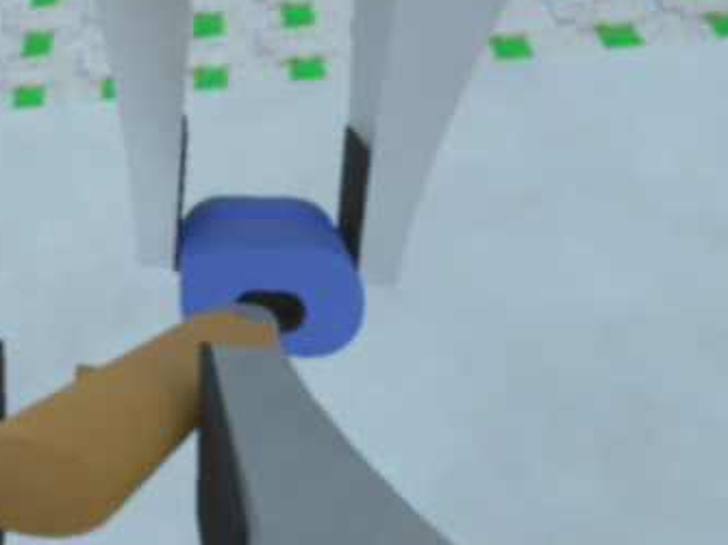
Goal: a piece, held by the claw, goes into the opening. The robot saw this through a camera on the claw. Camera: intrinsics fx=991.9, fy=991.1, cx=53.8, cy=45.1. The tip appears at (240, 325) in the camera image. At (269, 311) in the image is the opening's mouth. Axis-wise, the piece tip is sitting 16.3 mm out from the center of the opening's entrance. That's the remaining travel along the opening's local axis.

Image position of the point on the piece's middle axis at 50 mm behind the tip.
(131, 407)
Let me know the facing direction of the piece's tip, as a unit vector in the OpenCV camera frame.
[0.36, 0.13, 0.93]
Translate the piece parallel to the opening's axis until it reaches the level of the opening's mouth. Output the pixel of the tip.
(233, 277)
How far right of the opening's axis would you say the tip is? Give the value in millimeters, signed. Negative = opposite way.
-4
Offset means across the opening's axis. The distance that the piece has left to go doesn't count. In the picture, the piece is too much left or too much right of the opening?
Too much left
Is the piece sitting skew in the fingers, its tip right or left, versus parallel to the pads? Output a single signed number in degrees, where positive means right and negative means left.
18
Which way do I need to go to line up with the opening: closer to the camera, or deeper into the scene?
Deeper into the scene.
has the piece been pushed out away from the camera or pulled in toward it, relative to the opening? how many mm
pulled in toward the camera, 6 mm
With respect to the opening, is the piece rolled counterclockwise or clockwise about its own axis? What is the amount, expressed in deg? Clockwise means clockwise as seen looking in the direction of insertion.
0°
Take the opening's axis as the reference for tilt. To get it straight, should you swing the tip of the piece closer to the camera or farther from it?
closer
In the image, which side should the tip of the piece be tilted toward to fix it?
Left
